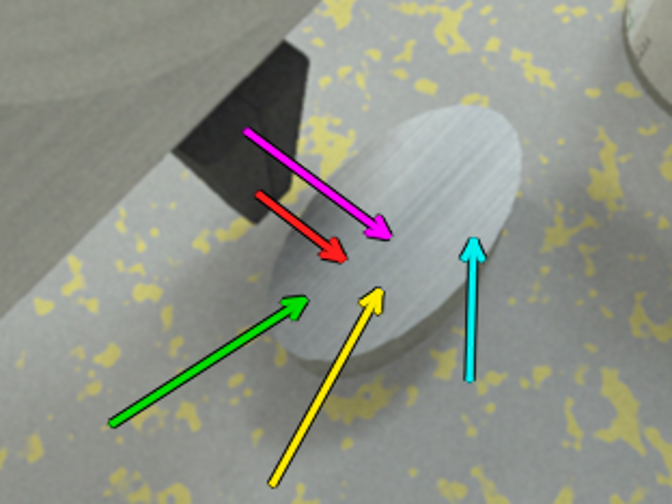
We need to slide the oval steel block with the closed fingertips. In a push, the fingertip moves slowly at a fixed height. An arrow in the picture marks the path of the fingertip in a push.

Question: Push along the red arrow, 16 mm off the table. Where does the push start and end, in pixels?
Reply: From [259, 194] to [341, 258]

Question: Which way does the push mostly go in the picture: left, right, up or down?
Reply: right

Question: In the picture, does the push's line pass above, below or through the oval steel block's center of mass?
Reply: Below it

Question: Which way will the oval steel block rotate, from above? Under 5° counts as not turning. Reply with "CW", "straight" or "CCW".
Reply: CCW
